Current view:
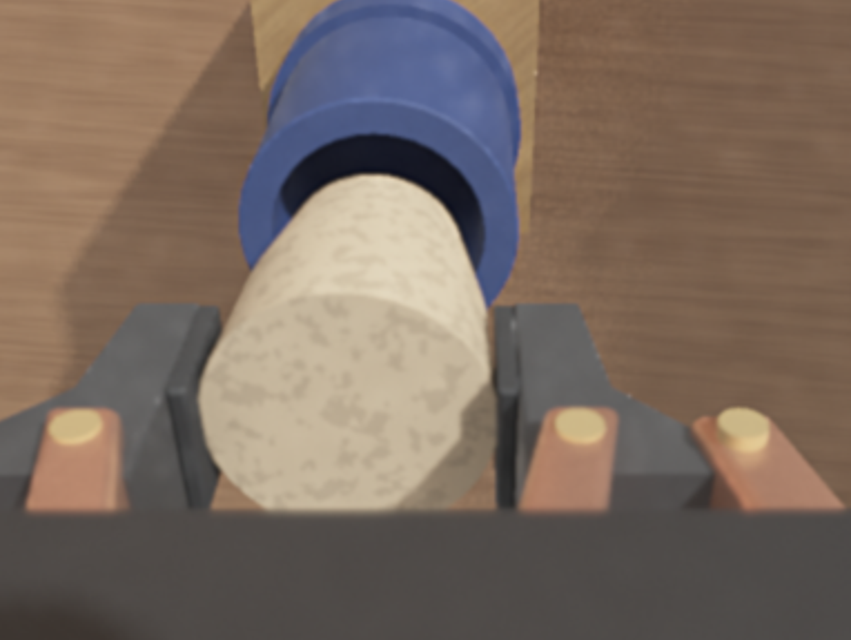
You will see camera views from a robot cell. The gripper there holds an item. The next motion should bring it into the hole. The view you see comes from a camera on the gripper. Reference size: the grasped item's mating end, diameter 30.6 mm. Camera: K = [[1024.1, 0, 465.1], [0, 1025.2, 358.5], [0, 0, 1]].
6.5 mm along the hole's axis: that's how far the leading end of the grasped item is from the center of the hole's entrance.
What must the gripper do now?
It's lined up and straight, so guide it straight in.
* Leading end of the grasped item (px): (375, 256)
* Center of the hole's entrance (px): (378, 235)
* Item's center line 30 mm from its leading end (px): (356, 379)
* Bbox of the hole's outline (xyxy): [271, 134, 484, 325]
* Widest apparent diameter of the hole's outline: 214 px
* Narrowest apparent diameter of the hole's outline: 190 px
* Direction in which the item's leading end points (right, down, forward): [0.00, -0.56, 0.83]
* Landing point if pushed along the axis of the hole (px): (378, 235)
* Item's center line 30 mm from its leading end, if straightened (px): (356, 379)
